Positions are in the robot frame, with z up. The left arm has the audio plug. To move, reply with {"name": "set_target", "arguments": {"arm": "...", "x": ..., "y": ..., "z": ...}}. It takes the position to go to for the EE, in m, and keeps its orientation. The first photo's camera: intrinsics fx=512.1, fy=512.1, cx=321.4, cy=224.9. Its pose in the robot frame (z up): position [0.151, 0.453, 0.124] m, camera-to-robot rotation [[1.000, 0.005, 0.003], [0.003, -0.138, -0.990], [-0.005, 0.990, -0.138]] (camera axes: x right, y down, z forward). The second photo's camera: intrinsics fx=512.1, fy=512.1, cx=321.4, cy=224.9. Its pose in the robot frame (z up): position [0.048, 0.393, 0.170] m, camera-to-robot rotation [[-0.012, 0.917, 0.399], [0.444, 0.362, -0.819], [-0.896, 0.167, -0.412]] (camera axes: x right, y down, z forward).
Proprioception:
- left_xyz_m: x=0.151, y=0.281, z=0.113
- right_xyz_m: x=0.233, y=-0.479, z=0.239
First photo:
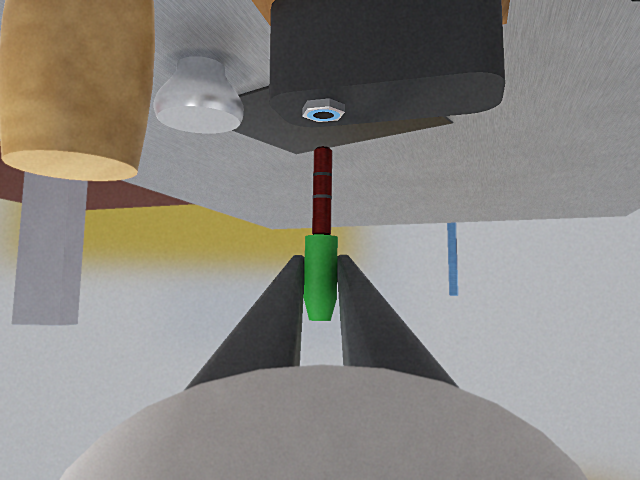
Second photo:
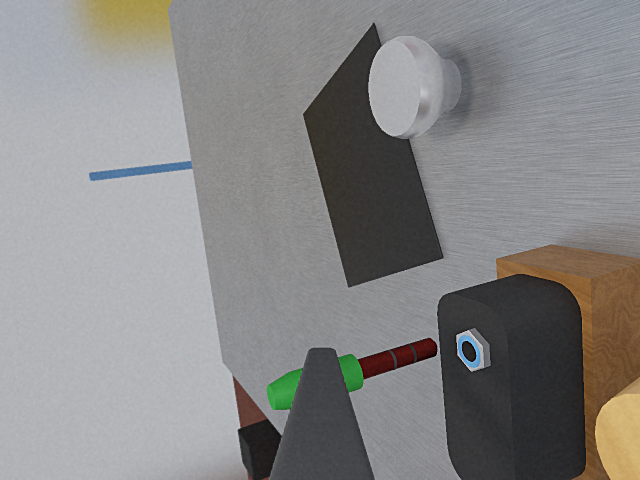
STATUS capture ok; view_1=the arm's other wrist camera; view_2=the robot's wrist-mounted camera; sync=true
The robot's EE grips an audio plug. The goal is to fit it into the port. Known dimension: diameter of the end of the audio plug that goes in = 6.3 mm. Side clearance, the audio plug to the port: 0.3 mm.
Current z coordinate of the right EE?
0.239 m
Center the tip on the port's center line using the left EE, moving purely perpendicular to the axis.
{"name": "set_target", "arguments": {"arm": "left", "x": 0.151, "y": 0.288, "z": 0.113}}
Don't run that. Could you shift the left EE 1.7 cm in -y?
{"name": "set_target", "arguments": {"arm": "left", "x": 0.151, "y": 0.264, "z": 0.113}}
